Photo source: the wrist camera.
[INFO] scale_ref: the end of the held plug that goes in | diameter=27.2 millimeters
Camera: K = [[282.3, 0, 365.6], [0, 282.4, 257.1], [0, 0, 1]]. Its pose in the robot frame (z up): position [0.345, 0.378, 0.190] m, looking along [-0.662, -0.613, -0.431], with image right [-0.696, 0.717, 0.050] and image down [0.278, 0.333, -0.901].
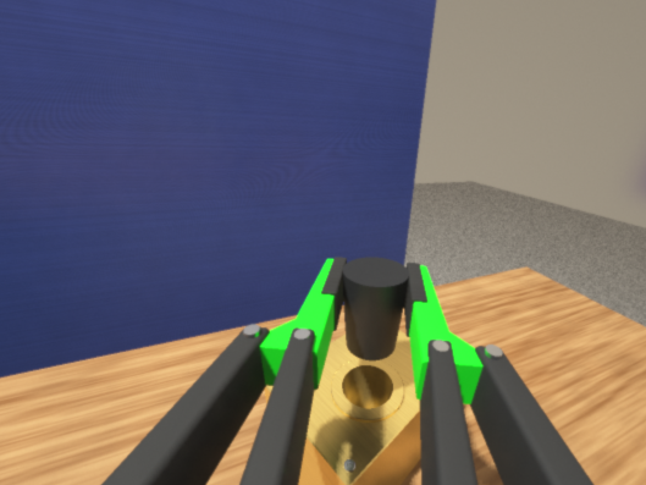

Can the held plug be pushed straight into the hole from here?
Yes. It's lined up and straight, so slide it straight in.
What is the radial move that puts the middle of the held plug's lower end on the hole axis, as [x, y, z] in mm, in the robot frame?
[-0.1, -0.1, 0.0]
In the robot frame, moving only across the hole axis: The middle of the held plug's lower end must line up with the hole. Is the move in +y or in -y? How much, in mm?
-y, 0.1 mm
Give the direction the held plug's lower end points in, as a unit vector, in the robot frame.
[0.02, 0.02, -1.00]
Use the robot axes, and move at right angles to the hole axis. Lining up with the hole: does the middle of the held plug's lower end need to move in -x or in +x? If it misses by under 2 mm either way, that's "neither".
neither
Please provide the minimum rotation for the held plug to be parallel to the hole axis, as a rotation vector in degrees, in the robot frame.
[-1, 1, 0]
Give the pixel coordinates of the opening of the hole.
[367, 385]
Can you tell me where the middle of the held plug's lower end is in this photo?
[370, 342]
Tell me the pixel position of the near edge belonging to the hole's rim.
[365, 408]
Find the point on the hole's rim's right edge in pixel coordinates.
[393, 387]
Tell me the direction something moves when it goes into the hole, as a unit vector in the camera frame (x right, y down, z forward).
[-0.05, 0.90, 0.43]
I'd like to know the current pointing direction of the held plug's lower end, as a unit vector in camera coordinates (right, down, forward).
[-0.05, 0.91, 0.40]
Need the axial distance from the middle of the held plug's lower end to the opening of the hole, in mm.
29.7 mm
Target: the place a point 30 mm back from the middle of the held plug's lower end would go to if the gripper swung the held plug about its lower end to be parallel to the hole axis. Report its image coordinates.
[374, 290]
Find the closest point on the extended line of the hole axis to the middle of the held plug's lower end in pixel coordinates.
[370, 342]
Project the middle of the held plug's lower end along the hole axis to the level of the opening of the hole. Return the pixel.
[367, 385]
